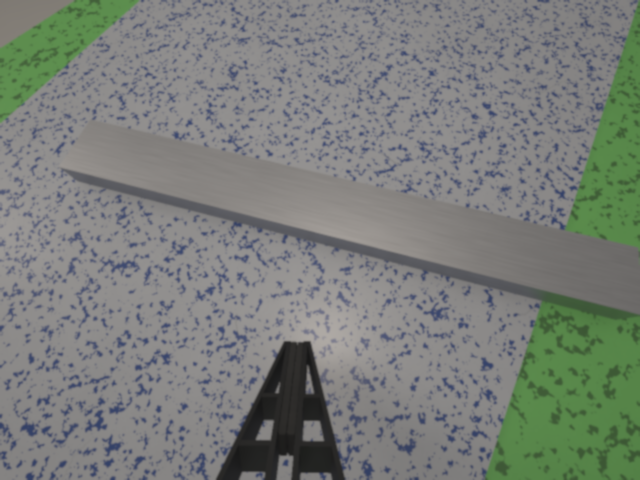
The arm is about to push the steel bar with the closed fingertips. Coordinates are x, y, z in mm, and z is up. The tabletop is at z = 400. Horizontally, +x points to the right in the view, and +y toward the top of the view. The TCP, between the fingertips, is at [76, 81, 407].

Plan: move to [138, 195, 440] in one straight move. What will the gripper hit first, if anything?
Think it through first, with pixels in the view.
Path of the gripper's tip: [297, 351] to [447, 60]
Height above the table: 7 mm to 40 mm
Nothing is in the way.
Answer: Nothing

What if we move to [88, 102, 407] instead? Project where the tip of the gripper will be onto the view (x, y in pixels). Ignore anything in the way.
[328, 295]
